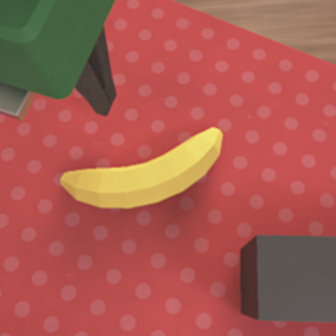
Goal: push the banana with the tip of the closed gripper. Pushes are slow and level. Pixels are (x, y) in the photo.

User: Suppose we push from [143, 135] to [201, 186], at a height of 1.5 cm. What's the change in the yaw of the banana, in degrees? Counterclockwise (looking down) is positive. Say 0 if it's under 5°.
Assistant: -40
